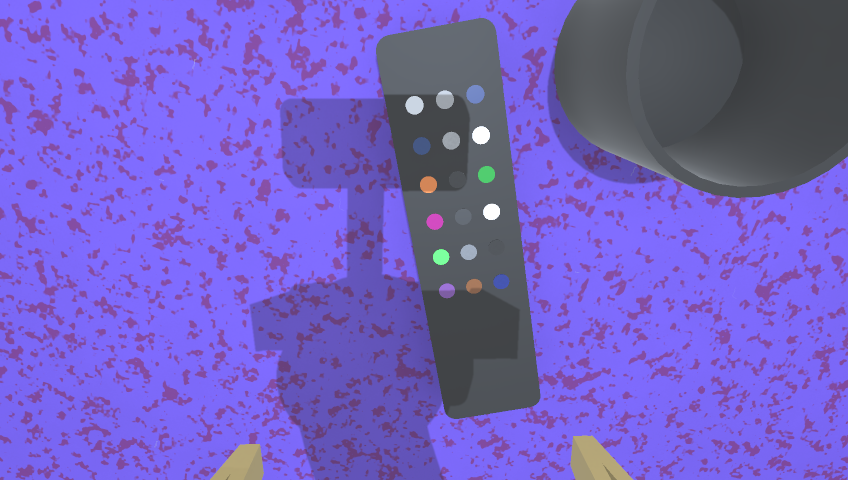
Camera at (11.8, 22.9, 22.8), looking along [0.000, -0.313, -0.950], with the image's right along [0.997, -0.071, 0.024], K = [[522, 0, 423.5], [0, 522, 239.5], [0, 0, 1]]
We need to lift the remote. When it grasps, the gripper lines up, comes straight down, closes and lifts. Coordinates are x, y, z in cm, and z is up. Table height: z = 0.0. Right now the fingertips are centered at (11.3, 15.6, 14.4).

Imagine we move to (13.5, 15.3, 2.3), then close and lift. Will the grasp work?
No.

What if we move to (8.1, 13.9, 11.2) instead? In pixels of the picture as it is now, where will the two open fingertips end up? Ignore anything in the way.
(182, 436) and (413, 430)

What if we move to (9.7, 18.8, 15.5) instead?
(103, 352) and (492, 343)
